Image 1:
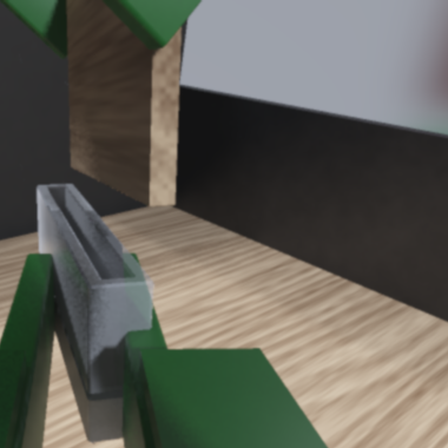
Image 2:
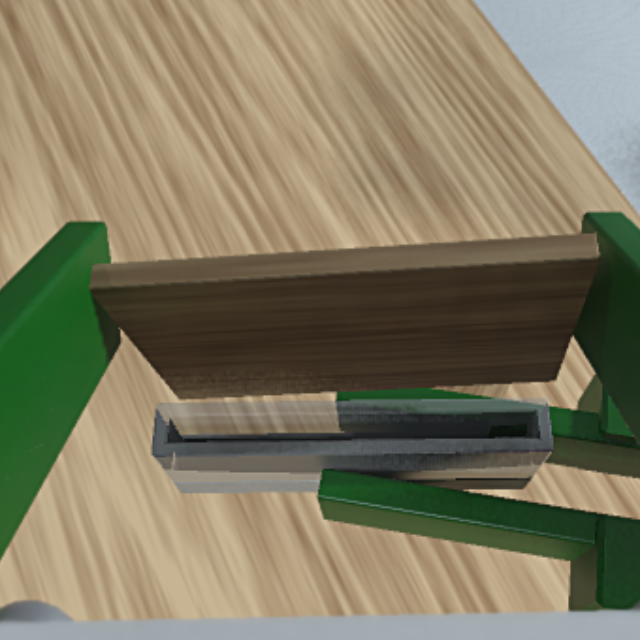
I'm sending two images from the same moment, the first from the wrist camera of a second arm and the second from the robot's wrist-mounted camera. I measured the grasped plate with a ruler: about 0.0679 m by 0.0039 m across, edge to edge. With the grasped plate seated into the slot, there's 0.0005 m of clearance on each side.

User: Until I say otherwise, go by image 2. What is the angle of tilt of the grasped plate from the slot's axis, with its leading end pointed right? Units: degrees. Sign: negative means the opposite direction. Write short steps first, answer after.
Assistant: Leading end at (364, 380)
30 mm back along its center line: (348, 310)
If it were straight, that would be at (366, 309)
The difference has a component of 17.5 px left
At about 6.7 px/mm, that's 17.5 / 6.7 = 2.6 mm
Its rear end leans asin(2.6 / 30) = 5° that way, so its leading end points right
=> 5
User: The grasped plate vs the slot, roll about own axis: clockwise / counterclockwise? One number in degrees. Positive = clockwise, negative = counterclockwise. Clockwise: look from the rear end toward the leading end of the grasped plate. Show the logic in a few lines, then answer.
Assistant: Across its leading end, its midline runs from (180, 390) to (554, 371)
Matched to the slot, that would run from (180, 389) to (554, 372)
So it's rolled about 0°
=> 0
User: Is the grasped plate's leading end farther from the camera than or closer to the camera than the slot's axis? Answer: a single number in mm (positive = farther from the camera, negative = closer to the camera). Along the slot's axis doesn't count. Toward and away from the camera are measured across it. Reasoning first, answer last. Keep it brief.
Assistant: Image 2: leading end at (364, 380), slot at (351, 426)
Image 1: leading end at (107, 181), slot at (78, 219)
Let g be the gap along the axis, d the offset away from image 2's camera, and s the offset to the right in image 2
s ≈ 2.1 mm
In image 2 it looks 8.1 mm out along the axis: 0.3 g + 0.95 d - 0.02 s = 8.1
In image 1 it looks 7.8 mm out along the axis: 0.96 g + 0.04 d - 0.26 s = 7.8
Solving: g = 8.4 mm, d = 5.9 mm
=> 5.9
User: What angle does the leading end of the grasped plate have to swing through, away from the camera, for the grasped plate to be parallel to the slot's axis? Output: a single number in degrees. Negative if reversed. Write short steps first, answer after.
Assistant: Leading end at (364, 380)
30 mm back along its center line: (348, 310)
If it were straight, that would be at (366, 309)
The difference has a component of 0.8 px closer to the camera
At about 6.05 px/mm, that's 0.8 / 6.05 = 0.1 mm
Its rear end leans asin(0.1 / 30) = 0° that way
=> 0
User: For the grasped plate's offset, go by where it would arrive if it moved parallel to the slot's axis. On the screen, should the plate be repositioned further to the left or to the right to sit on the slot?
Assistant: It should be repositioned further to the left.
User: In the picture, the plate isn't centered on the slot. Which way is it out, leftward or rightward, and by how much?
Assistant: Rightward, 2.1 mm
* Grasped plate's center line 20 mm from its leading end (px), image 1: (107, 77)
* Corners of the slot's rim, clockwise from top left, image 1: (47, 186), (65, 185), (133, 276), (102, 278)
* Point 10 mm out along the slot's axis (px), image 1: (78, 172)
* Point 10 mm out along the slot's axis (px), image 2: (351, 408)
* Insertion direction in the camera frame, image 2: [0.01, 0.47, 0.88]
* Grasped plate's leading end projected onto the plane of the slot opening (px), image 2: (363, 396)
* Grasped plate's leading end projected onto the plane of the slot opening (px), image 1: (106, 220)
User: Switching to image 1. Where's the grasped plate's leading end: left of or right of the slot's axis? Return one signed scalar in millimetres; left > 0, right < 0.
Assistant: -6.1
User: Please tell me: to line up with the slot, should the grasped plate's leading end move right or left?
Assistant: Left
